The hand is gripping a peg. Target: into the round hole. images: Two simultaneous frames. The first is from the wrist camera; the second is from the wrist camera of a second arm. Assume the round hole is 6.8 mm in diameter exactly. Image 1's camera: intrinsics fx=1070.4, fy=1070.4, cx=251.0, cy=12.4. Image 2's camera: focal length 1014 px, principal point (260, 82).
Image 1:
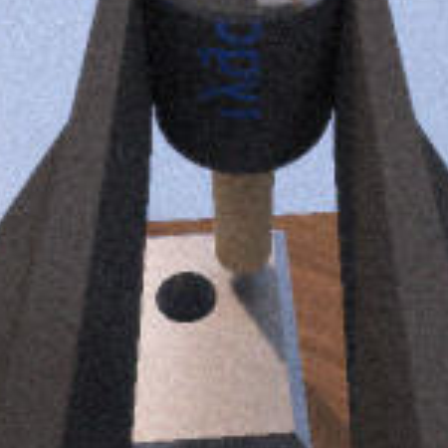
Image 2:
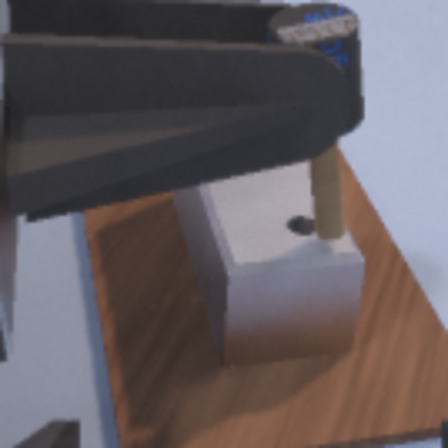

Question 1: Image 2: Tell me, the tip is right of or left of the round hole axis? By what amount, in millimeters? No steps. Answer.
right, 5.9 mm
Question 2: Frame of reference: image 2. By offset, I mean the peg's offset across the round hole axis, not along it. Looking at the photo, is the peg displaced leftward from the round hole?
No
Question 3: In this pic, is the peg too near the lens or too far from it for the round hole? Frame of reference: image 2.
Too near
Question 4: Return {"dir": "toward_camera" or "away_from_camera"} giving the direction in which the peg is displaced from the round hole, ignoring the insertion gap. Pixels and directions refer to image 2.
{"dir": "toward_camera"}
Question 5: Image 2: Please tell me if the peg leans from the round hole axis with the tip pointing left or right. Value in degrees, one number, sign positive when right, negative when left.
9
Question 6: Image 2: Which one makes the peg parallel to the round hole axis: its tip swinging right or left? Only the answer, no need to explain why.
left
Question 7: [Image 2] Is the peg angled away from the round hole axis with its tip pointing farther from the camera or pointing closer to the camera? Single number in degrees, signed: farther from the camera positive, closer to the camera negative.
3
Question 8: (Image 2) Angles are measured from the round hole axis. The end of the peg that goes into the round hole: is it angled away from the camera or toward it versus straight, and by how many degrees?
Away from the camera, 3°
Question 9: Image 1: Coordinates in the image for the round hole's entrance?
(186, 297)
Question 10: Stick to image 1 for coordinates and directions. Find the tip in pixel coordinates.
(243, 248)
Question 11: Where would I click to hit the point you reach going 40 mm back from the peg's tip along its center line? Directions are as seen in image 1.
(242, 9)
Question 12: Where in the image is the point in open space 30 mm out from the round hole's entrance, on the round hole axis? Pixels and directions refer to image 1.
(176, 98)
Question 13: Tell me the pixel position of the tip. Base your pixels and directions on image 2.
(330, 230)
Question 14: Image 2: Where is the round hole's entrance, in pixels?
(302, 225)
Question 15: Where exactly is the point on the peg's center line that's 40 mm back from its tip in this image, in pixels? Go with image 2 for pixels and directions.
(316, 60)
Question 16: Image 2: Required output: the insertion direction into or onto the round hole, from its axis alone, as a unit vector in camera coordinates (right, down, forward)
[-0.06, 0.88, 0.47]
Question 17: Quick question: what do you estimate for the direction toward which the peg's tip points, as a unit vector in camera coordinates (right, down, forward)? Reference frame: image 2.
[0.10, 0.86, 0.49]
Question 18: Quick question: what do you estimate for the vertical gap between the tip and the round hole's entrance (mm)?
3.0 mm
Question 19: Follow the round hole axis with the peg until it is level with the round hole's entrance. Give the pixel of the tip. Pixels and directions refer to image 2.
(329, 242)
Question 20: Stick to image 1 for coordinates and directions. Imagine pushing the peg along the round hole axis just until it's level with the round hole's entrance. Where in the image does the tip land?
(243, 265)
